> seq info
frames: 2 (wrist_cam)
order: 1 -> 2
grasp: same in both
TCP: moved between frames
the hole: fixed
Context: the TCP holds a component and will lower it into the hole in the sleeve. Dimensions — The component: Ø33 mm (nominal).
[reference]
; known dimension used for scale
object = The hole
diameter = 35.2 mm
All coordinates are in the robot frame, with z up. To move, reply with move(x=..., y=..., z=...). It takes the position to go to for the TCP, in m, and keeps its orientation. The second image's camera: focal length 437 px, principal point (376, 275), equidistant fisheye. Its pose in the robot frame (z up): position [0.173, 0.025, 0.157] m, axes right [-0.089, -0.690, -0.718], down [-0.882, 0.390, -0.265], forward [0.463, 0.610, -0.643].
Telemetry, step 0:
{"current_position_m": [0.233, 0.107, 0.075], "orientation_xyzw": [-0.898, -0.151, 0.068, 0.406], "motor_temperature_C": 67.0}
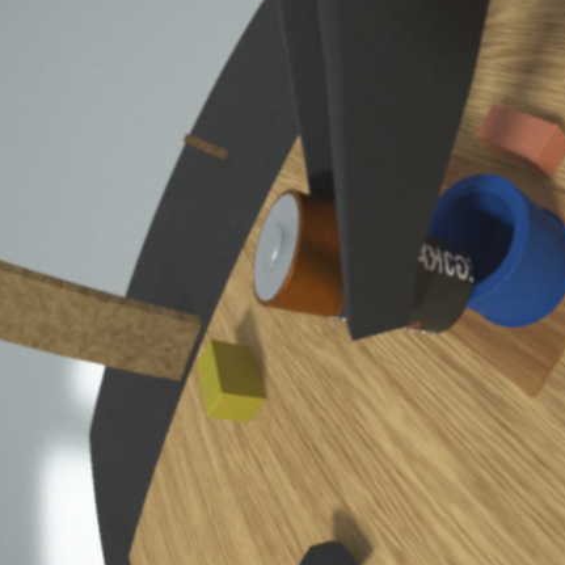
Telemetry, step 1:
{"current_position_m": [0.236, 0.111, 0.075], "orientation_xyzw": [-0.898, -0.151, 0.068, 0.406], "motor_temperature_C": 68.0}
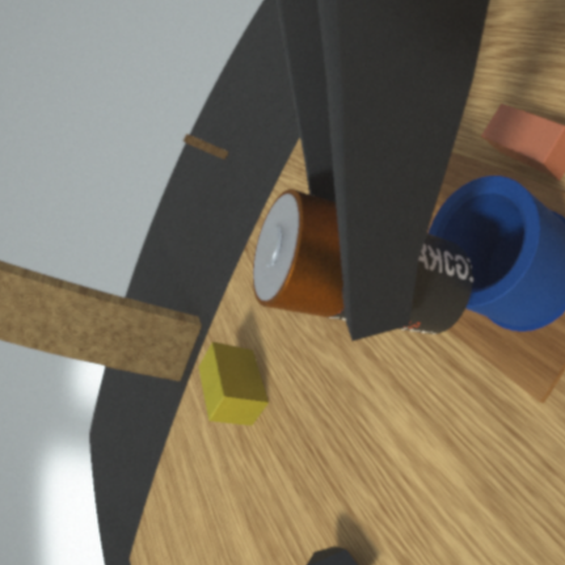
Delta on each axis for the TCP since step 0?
[0.003, 0.004, 0.000]
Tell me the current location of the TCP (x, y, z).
[0.236, 0.111, 0.075]
